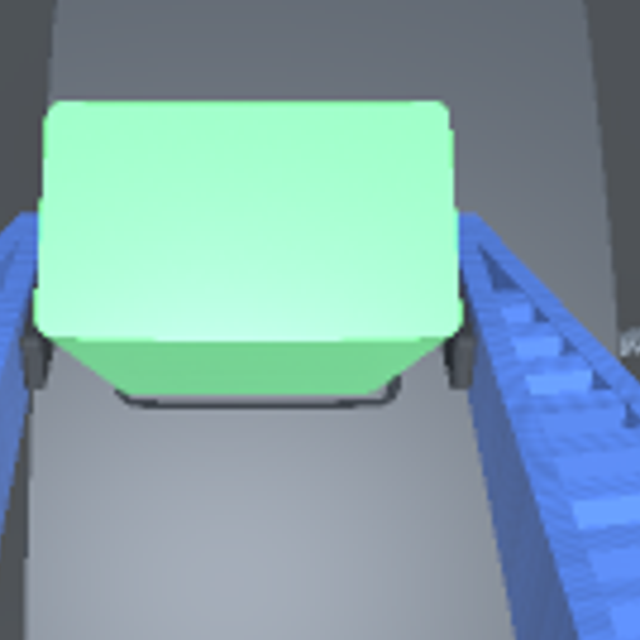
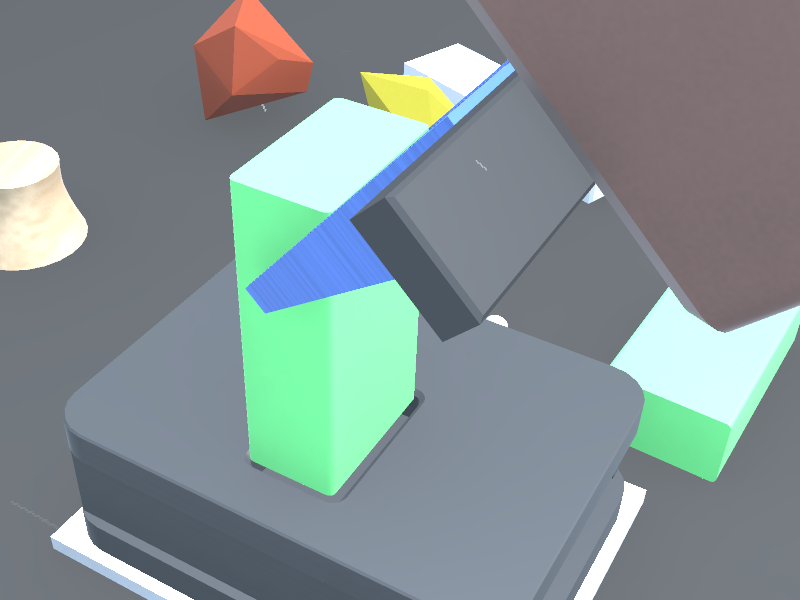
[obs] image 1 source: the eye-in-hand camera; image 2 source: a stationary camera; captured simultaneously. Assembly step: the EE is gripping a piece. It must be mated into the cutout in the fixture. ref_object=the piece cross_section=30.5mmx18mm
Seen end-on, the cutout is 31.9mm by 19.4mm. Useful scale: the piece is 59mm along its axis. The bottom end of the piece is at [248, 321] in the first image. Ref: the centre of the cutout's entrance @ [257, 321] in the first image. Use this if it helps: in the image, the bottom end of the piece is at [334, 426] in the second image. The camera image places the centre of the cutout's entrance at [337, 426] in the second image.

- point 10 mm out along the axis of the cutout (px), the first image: [257, 310]
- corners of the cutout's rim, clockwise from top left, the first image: [125, 241], [388, 241], [393, 398], [121, 399]
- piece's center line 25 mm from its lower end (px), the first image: [248, 289]
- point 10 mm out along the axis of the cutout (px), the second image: [337, 387]
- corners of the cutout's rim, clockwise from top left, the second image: [338, 361], [423, 395], [336, 502], [245, 460]
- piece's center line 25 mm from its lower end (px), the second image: [334, 322]
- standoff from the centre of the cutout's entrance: 1.2 mm
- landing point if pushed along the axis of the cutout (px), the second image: [334, 430]
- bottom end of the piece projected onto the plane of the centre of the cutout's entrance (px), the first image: [248, 322]
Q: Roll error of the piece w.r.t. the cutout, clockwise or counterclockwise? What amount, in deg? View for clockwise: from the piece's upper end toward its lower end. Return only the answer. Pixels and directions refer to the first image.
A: 0 degrees
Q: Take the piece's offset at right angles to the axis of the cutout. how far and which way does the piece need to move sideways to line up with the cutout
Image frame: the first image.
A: 1.1 mm right
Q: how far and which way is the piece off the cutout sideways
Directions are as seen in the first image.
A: 1.1 mm left
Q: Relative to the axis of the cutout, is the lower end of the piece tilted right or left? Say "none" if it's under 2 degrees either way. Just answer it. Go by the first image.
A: none
